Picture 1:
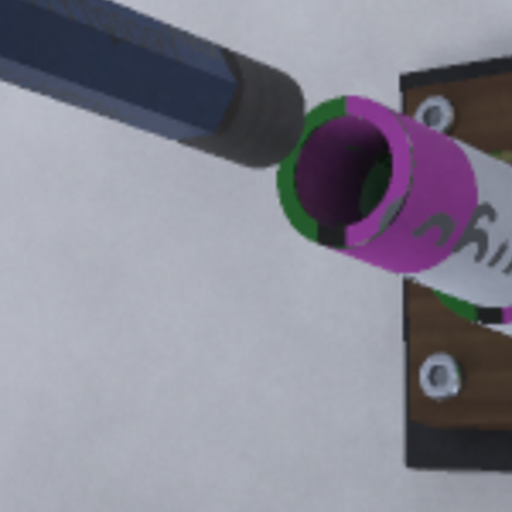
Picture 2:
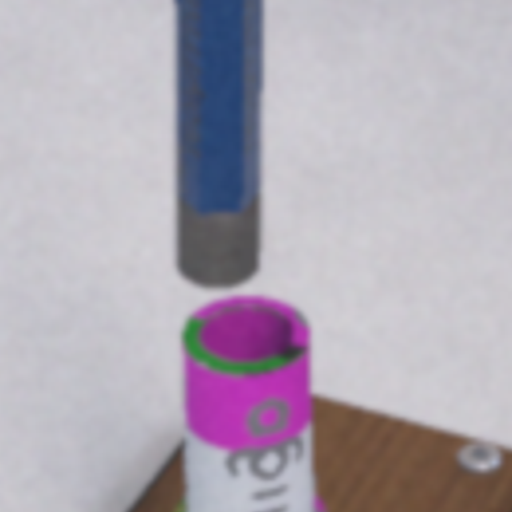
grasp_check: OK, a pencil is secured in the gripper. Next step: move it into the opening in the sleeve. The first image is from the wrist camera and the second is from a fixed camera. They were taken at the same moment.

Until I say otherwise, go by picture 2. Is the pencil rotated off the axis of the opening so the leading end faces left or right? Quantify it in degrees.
Left, 1°
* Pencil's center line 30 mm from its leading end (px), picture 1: [78, 48]
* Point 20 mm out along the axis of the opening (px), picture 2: [243, 208]
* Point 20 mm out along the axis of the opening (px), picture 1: [228, 121]
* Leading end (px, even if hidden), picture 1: [268, 120]
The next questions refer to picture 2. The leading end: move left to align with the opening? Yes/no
No
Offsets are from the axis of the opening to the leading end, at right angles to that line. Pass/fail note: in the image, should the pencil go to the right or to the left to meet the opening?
To the right
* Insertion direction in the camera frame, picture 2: [-0.01, 0.81, 0.58]
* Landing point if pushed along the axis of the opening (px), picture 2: [219, 335]
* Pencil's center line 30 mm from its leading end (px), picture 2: [218, 77]
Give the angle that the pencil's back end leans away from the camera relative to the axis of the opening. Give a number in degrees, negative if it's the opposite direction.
-1
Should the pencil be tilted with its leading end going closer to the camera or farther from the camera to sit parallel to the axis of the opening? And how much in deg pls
Closer, 1°
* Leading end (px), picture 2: [218, 269]
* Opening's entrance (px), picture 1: [341, 170]
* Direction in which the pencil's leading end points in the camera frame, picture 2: [-0.04, 0.80, 0.60]
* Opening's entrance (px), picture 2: [246, 333]
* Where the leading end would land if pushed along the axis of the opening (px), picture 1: [327, 146]
